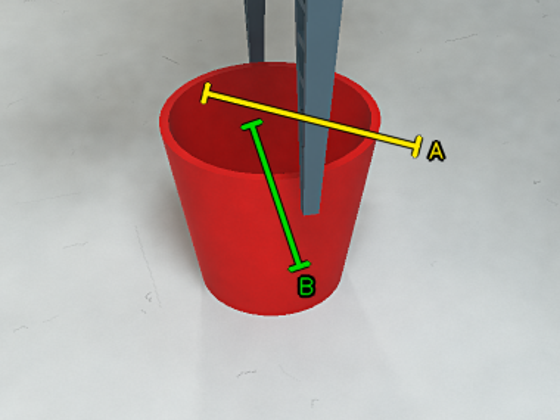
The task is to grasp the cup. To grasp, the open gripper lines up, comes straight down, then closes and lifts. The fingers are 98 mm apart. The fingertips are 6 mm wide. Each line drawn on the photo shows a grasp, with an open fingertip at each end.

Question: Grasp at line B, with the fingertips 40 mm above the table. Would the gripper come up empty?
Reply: No.
